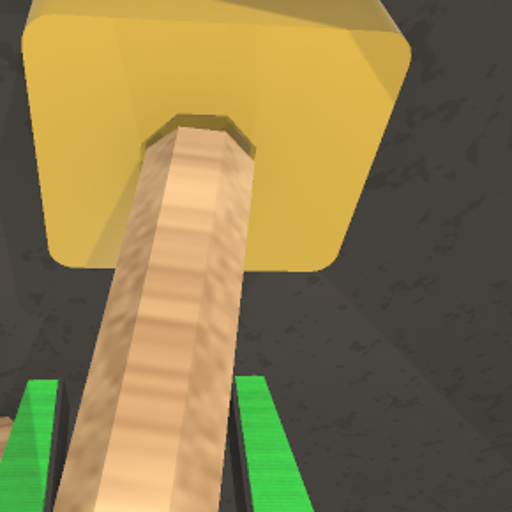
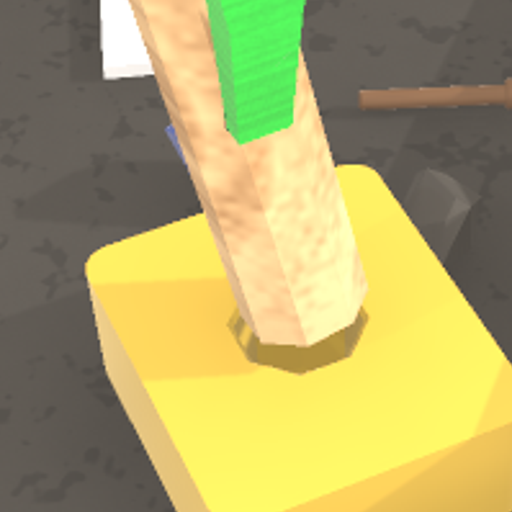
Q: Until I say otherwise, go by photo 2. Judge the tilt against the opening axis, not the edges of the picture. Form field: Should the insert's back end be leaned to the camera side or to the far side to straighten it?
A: The back end should be leaned 7° to the camera side.

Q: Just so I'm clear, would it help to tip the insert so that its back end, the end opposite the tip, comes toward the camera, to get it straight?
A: Yes

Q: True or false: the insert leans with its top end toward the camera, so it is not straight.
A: False

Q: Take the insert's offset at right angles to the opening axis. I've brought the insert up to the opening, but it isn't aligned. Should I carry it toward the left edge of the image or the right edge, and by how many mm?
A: The left edge, 1.4 mm

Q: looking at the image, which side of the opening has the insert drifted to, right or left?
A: right

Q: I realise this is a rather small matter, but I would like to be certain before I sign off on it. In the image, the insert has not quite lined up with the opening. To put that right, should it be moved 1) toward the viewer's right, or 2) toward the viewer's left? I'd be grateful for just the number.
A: 2

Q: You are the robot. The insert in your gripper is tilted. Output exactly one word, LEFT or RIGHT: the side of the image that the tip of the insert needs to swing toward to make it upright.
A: LEFT
